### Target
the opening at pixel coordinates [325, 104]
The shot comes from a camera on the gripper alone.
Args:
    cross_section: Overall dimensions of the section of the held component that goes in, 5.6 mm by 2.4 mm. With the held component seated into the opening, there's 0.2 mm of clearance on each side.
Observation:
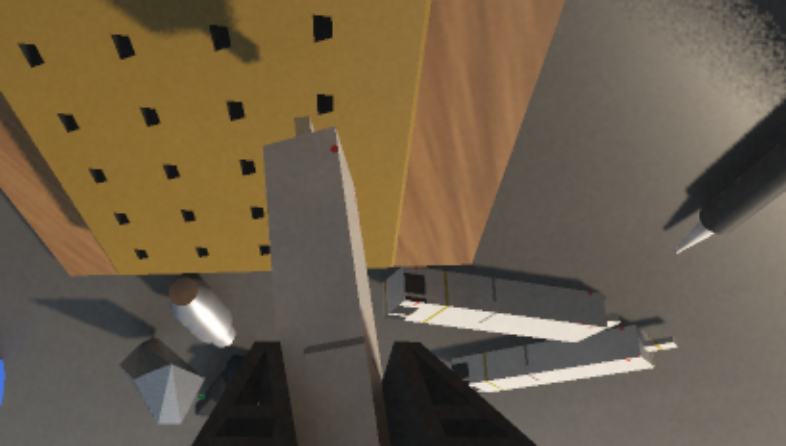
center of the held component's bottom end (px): (305, 126)
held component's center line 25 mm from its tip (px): (319, 249)
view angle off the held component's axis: 46 degrees
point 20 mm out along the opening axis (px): (326, 206)
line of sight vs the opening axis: 54 degrees
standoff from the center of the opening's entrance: 8 mm
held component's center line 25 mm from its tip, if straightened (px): (305, 264)
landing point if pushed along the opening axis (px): (305, 87)
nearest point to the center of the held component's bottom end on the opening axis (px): (325, 142)
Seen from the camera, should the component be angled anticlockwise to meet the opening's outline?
No
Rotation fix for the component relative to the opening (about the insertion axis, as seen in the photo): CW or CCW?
CW
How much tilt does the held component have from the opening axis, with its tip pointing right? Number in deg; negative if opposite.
-5
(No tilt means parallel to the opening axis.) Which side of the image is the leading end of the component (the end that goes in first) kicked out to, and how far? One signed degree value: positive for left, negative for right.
5°
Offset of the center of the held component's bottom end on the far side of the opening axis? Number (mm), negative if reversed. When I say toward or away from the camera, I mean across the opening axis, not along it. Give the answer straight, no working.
-5
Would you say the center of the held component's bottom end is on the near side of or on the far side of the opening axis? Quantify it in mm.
near side, 5 mm
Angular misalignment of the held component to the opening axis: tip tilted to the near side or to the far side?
far side
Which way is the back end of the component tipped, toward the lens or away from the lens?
Toward the lens
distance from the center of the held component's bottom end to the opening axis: 6 mm
